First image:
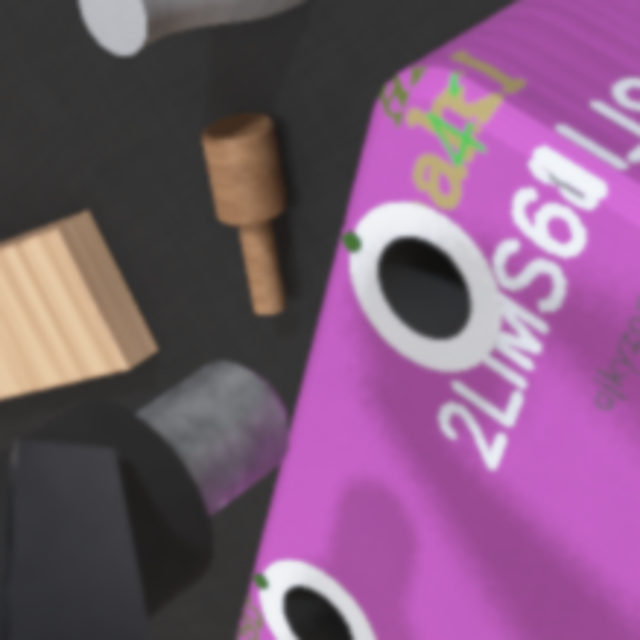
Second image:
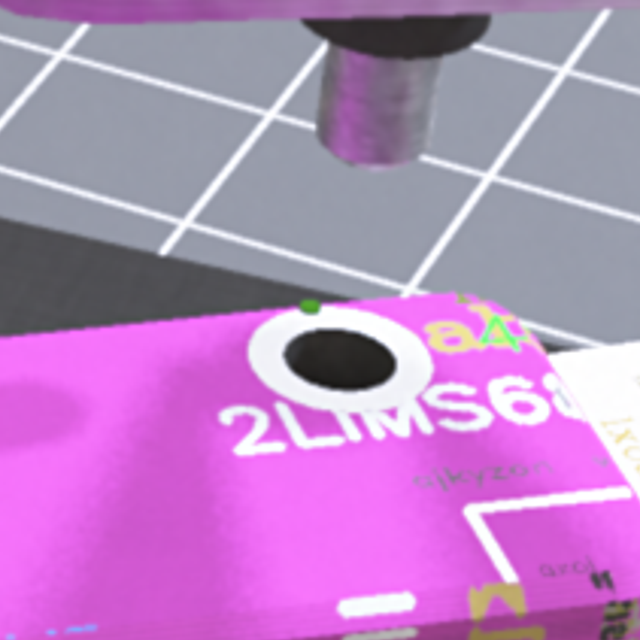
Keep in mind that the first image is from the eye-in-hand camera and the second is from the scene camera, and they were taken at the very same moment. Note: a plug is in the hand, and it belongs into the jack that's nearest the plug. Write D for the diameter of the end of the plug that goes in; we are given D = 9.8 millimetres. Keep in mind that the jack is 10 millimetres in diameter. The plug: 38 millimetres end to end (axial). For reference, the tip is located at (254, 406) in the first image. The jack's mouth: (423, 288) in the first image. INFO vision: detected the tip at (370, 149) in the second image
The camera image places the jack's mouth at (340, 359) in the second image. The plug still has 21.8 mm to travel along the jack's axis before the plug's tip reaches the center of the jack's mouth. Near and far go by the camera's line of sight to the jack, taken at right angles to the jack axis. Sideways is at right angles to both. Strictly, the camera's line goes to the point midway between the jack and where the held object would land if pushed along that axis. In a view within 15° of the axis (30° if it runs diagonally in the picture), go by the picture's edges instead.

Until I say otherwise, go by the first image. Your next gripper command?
It's lined up and straight, so slide it straight in.
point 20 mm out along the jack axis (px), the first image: (269, 397)
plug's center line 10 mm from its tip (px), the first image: (168, 468)
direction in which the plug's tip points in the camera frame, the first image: [0.71, -0.49, 0.51]
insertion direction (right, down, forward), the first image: [0.71, -0.49, 0.51]
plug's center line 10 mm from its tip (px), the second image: (385, 48)
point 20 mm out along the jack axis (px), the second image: (367, 167)
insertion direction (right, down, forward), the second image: [-0.01, 0.81, 0.59]
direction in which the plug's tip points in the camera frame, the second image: [-0.01, 0.81, 0.59]
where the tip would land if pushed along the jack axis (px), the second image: (340, 359)
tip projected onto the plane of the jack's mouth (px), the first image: (423, 287)
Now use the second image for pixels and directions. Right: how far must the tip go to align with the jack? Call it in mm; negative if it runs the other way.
0.0
